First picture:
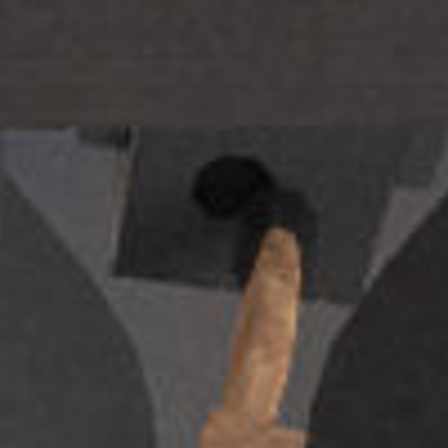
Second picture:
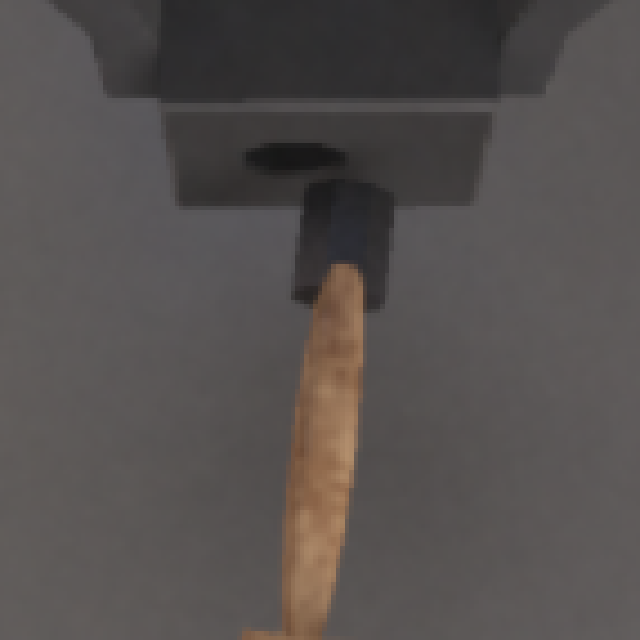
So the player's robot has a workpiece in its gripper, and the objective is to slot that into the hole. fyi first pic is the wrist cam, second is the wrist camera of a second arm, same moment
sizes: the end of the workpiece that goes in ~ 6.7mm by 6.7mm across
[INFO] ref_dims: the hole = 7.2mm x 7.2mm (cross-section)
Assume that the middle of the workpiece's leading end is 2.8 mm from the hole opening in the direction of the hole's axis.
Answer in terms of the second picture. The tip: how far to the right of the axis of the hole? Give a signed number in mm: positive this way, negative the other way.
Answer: 4.1
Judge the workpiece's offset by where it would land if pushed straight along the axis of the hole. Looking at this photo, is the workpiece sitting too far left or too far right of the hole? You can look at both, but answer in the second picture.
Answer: It's sitting too far right.
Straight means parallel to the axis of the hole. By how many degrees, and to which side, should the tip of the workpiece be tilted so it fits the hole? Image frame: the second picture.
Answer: 7° to the left
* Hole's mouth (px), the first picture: [233, 190]
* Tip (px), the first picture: [278, 215]
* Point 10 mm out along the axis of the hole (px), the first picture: [235, 260]
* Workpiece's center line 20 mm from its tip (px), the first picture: [259, 357]
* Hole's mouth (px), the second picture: [293, 159]
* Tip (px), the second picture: [349, 194]
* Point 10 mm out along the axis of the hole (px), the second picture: [294, 289]
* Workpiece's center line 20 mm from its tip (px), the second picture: [321, 460]
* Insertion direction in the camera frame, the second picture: [0.00, -0.92, 0.38]
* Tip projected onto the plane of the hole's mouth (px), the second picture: [348, 159]
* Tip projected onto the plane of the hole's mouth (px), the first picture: [277, 197]
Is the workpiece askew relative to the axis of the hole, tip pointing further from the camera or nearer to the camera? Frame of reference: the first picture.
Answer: Further
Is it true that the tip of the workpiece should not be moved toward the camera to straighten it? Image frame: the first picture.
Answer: No
